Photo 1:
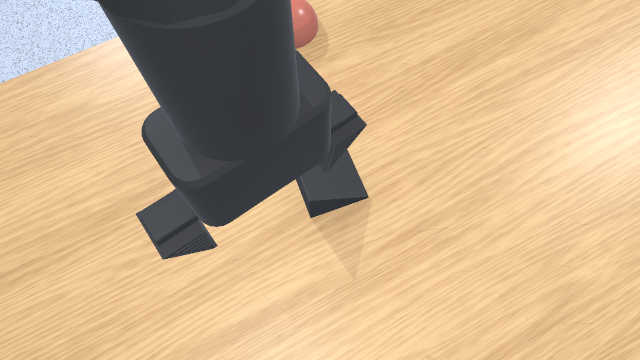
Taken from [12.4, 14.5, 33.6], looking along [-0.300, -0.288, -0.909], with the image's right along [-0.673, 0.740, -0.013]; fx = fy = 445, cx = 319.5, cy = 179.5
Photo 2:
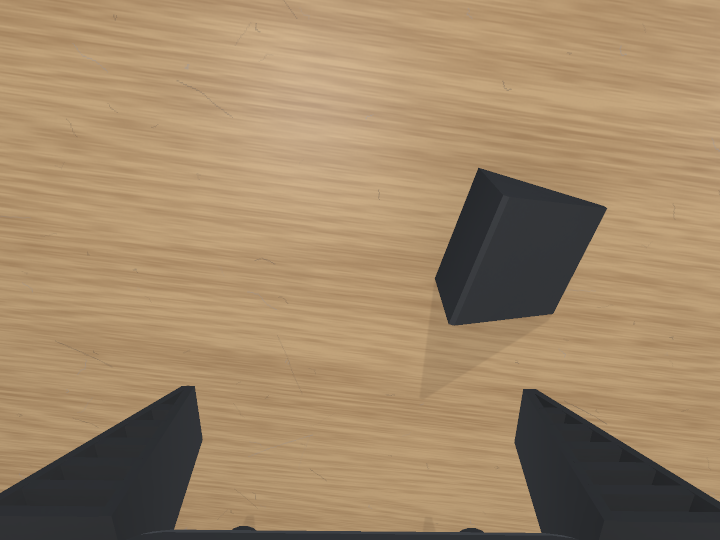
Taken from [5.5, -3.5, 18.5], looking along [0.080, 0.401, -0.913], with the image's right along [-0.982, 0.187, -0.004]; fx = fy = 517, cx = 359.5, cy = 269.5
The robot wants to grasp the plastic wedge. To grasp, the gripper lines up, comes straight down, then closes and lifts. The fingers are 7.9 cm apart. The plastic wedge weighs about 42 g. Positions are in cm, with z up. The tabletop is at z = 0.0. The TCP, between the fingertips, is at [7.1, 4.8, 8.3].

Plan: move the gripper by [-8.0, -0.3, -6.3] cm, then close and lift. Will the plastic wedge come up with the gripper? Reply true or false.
false

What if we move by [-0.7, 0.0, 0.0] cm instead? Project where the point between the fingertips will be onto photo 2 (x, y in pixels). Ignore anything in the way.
[388, 410]

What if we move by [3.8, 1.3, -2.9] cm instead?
[248, 402]

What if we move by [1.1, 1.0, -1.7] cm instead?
[328, 407]

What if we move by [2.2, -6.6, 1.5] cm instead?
[163, 193]

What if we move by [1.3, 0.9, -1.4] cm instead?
[319, 413]

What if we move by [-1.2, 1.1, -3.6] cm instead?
[403, 360]
